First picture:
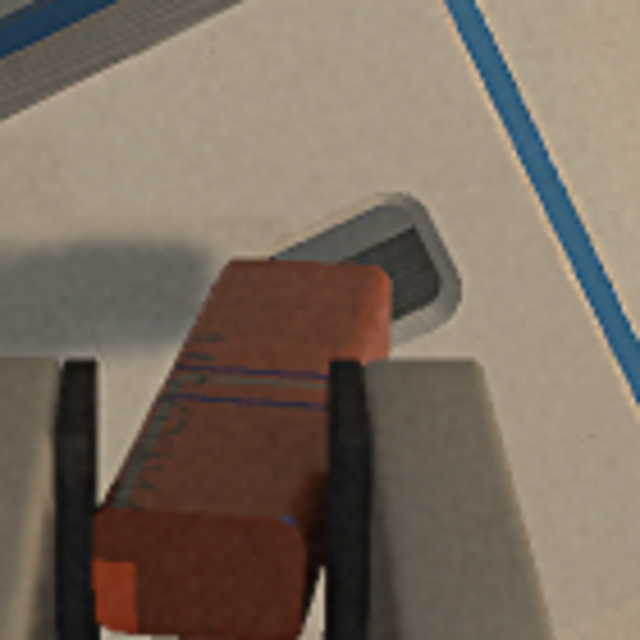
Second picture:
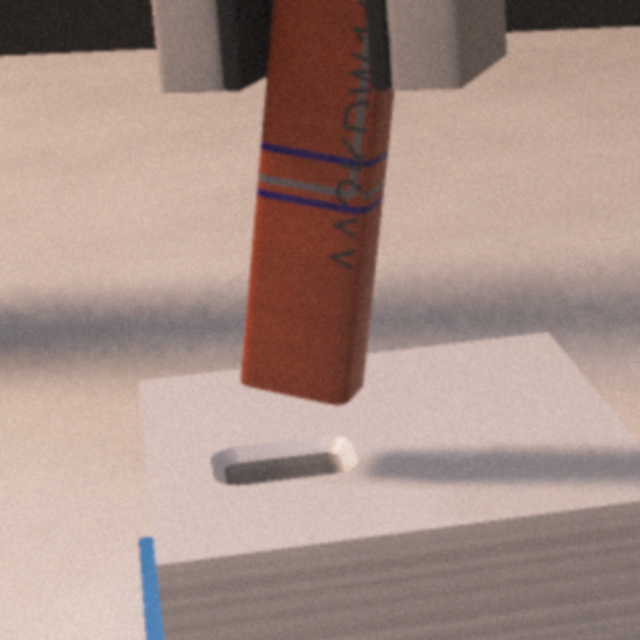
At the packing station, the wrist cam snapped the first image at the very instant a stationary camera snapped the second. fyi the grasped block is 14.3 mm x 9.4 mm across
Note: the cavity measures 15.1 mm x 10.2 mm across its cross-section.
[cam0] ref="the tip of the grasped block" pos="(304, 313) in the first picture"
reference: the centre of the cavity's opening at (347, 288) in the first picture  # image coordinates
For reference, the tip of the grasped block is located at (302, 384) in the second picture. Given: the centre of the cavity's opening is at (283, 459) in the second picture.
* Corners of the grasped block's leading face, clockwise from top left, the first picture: (219, 255), (392, 265), (389, 372), (219, 361)
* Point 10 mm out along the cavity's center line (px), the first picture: (352, 327)
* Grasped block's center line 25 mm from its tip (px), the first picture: (257, 430)
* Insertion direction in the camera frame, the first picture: [0.04, -0.33, 0.94]
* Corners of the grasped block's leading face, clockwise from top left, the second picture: (235, 384), (262, 361), (367, 383), (343, 408)
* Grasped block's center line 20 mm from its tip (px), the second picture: (316, 232)
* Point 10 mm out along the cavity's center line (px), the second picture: (277, 386)
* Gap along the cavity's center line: 11.1 mm
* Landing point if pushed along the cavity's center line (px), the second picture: (308, 466)
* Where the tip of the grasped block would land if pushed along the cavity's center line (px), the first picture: (301, 271)
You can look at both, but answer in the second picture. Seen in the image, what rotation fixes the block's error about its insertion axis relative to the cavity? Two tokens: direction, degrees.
anticlockwise 27
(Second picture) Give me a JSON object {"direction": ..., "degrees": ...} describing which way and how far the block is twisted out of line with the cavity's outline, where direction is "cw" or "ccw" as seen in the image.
{"direction": "cw", "degrees": 27}
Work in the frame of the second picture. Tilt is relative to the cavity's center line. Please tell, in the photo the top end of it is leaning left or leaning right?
right
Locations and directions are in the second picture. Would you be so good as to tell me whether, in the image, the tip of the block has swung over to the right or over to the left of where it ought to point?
It has swung 10° over to the left.
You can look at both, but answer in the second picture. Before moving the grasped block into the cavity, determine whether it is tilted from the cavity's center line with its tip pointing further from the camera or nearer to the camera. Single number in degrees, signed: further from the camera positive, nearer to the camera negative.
+2
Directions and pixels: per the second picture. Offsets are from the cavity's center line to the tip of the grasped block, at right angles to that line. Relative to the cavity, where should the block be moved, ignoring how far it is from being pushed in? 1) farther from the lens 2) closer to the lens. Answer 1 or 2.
1
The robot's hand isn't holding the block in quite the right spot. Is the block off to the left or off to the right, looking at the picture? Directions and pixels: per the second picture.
It's off to the right.
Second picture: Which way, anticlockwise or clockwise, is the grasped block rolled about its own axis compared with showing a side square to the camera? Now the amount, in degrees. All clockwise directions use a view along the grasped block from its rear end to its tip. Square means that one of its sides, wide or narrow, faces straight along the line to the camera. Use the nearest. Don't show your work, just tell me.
18° clockwise
